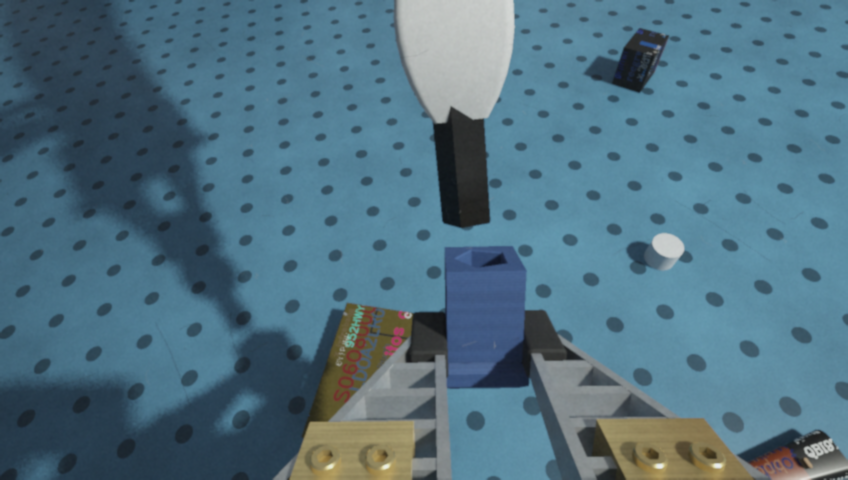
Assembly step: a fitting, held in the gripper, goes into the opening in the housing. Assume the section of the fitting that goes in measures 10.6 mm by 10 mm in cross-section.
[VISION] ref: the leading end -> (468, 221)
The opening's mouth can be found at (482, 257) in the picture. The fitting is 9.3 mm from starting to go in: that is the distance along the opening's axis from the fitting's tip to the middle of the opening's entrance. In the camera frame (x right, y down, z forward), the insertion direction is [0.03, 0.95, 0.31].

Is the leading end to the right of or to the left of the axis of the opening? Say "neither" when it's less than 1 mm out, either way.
left

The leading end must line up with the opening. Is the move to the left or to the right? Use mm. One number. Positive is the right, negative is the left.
+3.2

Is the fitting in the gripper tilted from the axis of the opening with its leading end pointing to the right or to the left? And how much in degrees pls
right, 4.6°

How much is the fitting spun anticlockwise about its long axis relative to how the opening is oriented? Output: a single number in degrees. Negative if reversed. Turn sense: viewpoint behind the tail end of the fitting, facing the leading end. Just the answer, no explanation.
-1.8

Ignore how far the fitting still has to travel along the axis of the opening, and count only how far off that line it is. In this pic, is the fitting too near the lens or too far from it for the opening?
Too near

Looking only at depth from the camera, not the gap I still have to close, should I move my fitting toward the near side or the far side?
Toward the far side.
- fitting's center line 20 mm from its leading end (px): (460, 125)
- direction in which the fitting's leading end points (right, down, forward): [0.11, 0.95, 0.29]
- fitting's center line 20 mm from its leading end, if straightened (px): (468, 125)
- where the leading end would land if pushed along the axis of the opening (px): (467, 261)
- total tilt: 4.6°
